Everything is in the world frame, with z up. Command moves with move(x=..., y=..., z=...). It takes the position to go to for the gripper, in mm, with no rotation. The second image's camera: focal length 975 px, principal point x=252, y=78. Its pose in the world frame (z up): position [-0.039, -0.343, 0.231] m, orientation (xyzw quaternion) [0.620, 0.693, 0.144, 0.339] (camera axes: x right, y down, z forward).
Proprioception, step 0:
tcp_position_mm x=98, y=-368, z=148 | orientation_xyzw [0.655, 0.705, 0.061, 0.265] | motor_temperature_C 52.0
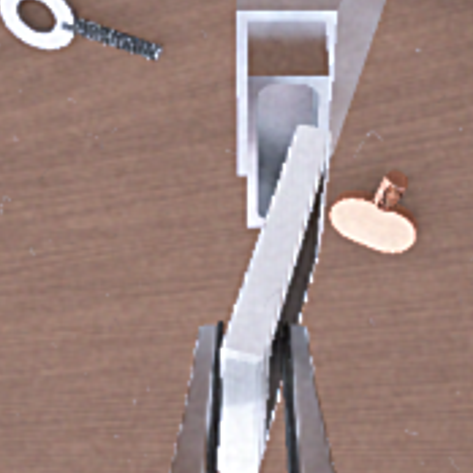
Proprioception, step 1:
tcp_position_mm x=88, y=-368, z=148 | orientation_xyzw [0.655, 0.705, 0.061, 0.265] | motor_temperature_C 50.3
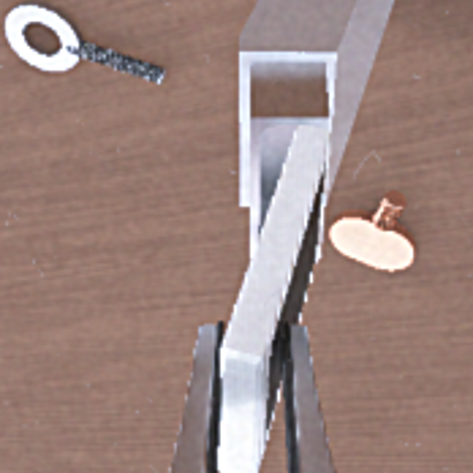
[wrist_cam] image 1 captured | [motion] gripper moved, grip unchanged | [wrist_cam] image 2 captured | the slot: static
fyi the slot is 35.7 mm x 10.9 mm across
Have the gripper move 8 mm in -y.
move(x=88, y=-376, z=148)

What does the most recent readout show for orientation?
[0.655, 0.705, 0.061, 0.265]

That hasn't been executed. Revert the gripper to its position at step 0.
move(x=98, y=-368, z=148)
